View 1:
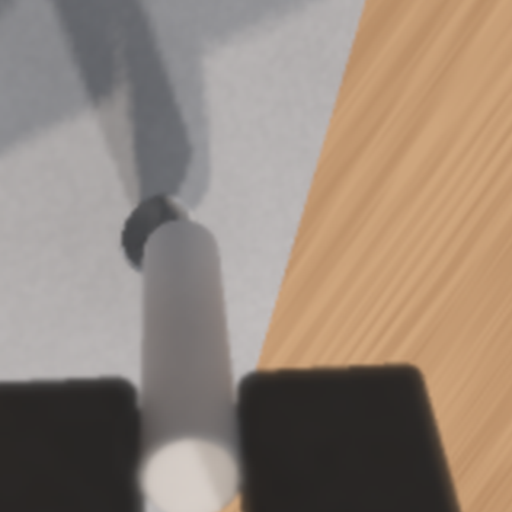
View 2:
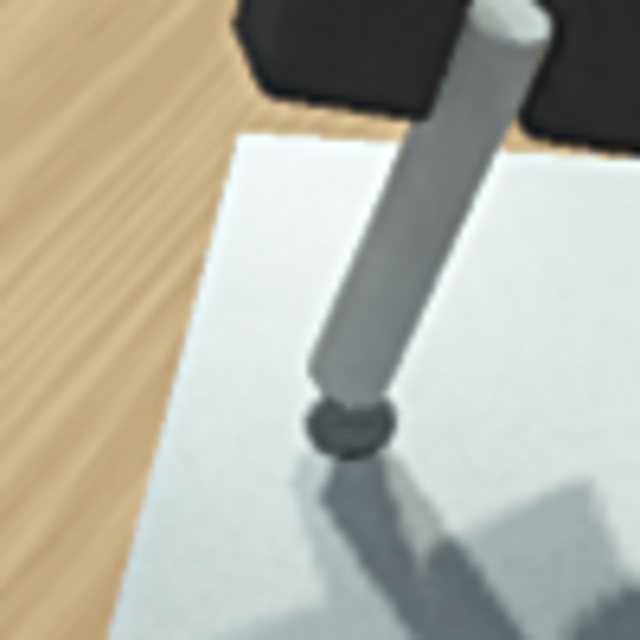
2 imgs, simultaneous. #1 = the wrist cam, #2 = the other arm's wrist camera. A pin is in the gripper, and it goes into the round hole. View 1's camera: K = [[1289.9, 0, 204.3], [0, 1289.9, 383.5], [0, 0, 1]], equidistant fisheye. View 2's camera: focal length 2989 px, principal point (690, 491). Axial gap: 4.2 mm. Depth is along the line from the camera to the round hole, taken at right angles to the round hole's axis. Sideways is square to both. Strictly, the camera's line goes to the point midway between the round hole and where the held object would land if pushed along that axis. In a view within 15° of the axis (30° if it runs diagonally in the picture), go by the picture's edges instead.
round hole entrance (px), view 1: (158, 235)
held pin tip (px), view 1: (181, 253)
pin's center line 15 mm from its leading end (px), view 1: (185, 348)
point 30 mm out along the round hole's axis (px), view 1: (367, 390)
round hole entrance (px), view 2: (351, 422)
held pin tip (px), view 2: (346, 379)
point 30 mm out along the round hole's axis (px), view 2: (312, 84)
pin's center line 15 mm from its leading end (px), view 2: (423, 204)
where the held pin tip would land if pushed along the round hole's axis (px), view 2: (350, 421)
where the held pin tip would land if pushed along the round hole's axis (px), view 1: (158, 236)
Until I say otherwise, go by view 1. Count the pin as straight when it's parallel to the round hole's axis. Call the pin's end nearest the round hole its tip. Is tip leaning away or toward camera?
away
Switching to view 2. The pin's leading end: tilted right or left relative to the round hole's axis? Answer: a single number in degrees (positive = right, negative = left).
-23
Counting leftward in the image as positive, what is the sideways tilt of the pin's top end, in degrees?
-23°
